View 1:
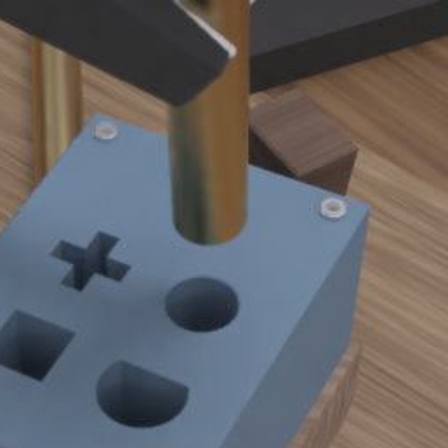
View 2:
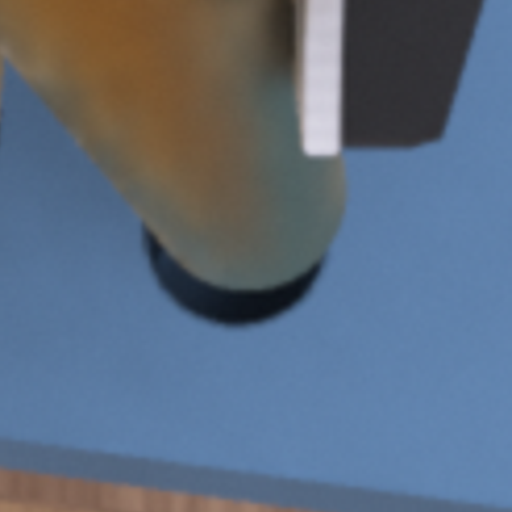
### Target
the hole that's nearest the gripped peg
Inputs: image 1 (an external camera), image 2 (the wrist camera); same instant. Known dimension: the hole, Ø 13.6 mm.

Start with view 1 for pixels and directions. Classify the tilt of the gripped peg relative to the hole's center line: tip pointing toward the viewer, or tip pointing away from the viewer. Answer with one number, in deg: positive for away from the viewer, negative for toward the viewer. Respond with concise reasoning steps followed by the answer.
If it were straight, the gripped peg would be seen about 44° from end-on
It's seen about 37° from end-on
Its back end leans 44 - 37 = 7° toward the viewer, so its tip points away from the viewer
=> 7
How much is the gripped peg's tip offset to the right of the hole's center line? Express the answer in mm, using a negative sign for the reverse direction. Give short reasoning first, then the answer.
Tip at (209, 217), hole at (201, 303)
Gap along the axis ≈ 22.7 mm
Pushed straight in, it lands at (206, 304)
Its miss has a component of 4.5 px to the right
Scale that way ≈ 5.49 px/mm
Offset = 4.5 / 5.49 = 0.8 mm
=> 0.8
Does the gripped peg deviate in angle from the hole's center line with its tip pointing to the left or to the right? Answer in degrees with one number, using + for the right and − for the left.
2
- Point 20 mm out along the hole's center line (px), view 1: (204, 227)
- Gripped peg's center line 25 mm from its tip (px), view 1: (207, 123)
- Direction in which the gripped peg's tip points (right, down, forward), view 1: [0.16, 0.50, 0.85]
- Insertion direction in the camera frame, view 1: [0.10, 0.61, 0.79]
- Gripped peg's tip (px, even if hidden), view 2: (248, 192)
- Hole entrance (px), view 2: (237, 232)
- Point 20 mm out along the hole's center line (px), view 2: (247, 186)
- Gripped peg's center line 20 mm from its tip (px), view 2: (216, 132)
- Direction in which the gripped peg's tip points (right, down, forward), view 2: [0.13, 0.21, 0.97]
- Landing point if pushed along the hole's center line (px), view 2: (236, 244)
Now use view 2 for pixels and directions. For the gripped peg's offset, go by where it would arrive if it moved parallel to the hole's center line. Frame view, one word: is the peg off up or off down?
down
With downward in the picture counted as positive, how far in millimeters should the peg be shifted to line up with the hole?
-0.9 mm
